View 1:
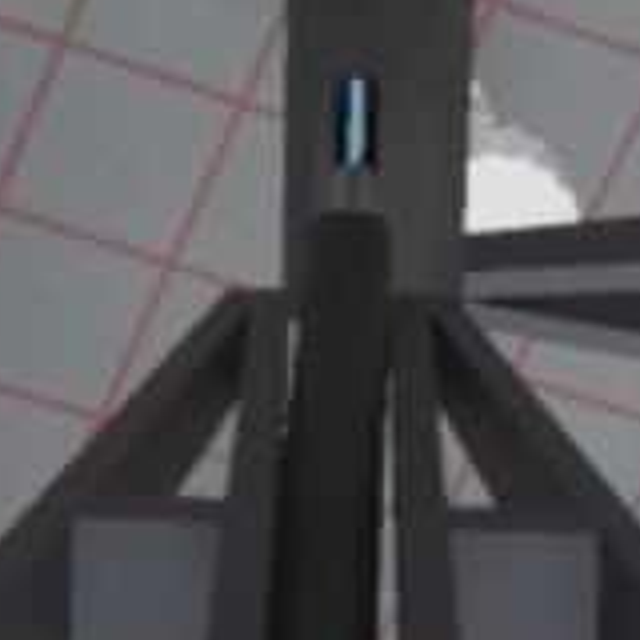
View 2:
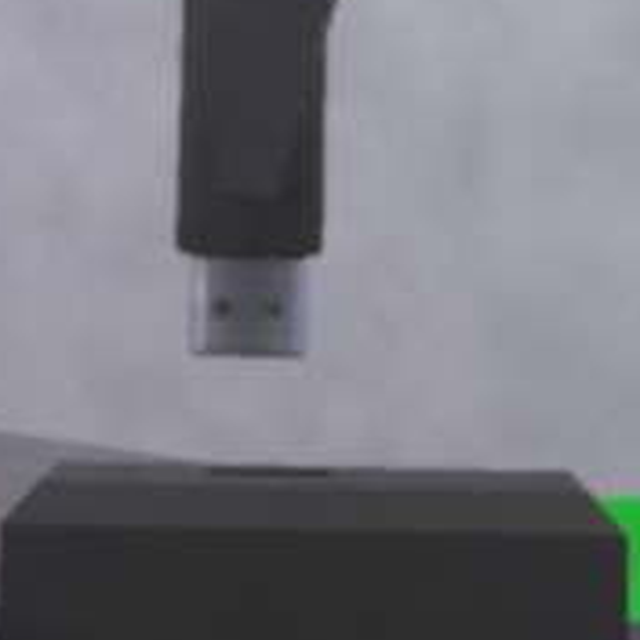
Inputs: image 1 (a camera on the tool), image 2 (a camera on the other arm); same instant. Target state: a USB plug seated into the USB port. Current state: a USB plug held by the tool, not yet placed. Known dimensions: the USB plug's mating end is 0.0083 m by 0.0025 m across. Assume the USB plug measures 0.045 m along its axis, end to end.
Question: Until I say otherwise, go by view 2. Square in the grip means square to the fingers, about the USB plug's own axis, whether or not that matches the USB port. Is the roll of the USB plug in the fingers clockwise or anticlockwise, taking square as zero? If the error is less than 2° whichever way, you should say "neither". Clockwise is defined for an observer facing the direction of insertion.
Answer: neither

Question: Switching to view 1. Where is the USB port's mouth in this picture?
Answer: x=356, y=128

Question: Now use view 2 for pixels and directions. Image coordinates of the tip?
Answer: x=247, y=356

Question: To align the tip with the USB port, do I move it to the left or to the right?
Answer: Right

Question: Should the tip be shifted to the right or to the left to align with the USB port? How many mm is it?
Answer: Right, 1.7 mm

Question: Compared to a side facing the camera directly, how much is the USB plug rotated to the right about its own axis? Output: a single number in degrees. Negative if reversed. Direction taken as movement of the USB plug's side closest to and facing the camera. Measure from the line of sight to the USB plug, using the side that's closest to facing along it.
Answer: -2.1

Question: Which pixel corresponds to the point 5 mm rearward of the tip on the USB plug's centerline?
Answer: x=249, y=283

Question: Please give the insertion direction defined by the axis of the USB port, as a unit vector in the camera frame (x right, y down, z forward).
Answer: [-0.02, 0.99, -0.16]

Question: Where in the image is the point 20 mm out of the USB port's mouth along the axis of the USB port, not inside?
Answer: x=274, y=181

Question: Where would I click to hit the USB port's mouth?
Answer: x=269, y=471

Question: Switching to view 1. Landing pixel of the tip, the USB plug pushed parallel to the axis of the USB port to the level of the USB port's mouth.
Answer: x=354, y=149

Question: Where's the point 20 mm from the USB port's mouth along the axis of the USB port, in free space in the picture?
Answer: x=353, y=308

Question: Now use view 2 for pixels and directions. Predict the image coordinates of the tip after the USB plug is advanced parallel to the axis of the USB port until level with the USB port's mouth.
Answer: x=245, y=470

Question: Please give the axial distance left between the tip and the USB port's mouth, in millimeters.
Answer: 7.8 mm

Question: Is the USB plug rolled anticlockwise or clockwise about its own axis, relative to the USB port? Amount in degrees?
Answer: 0.0°

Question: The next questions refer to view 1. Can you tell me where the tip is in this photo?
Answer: x=353, y=214

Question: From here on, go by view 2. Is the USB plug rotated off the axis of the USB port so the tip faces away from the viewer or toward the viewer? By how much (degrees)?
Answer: Toward, 1.8°

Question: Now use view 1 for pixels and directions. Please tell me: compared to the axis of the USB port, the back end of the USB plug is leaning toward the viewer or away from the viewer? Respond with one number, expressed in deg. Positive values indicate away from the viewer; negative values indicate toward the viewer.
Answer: -0.1
